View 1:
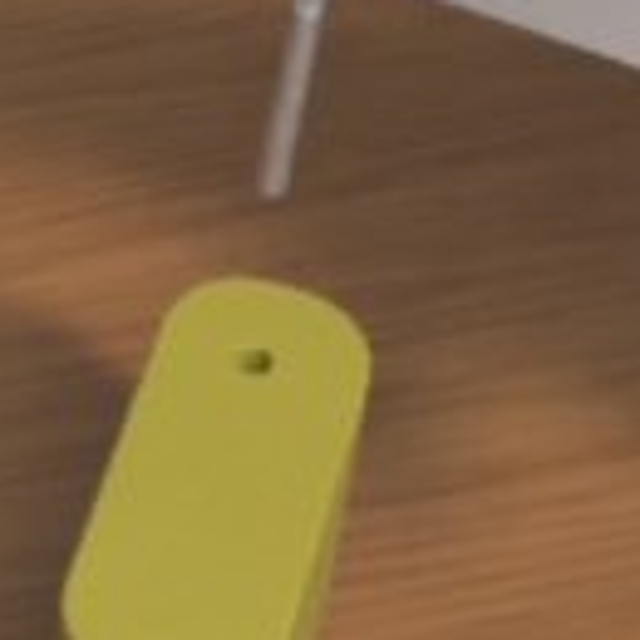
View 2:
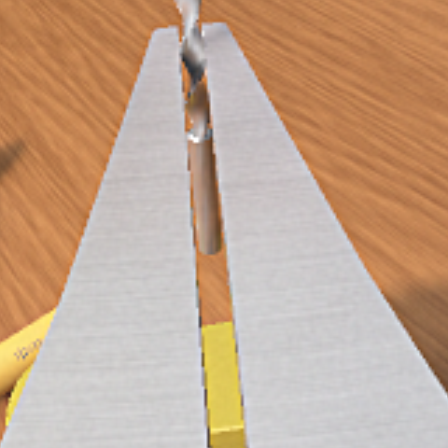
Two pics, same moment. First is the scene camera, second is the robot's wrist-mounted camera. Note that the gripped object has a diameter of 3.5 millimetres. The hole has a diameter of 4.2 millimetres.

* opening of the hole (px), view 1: (253, 359)
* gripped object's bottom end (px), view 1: (268, 190)
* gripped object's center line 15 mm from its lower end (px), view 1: (294, 67)
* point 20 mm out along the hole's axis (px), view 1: (274, 231)
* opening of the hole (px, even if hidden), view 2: (268, 361)
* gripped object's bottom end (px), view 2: (210, 248)
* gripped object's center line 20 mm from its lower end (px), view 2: (201, 145)
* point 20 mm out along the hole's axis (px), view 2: (228, 282)
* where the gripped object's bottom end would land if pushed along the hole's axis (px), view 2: (265, 356)
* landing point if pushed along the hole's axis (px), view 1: (240, 359)
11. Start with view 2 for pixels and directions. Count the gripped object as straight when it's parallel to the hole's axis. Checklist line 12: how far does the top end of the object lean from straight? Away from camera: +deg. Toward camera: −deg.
-7°
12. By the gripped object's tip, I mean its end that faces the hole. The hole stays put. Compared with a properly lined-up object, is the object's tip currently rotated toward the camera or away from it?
The tip is rotated 7° away from the camera.
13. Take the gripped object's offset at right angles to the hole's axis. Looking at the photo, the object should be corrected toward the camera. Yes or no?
Yes
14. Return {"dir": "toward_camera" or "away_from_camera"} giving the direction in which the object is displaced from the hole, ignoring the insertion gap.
{"dir": "away_from_camera"}
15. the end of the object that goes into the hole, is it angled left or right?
left
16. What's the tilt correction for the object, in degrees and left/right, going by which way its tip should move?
15° right
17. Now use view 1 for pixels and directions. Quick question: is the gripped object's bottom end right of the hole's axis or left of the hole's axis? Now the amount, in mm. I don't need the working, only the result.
left, 1.4 mm
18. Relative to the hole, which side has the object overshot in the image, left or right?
Left
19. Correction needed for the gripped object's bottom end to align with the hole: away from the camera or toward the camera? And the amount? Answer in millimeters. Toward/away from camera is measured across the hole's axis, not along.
away, 0.4 mm
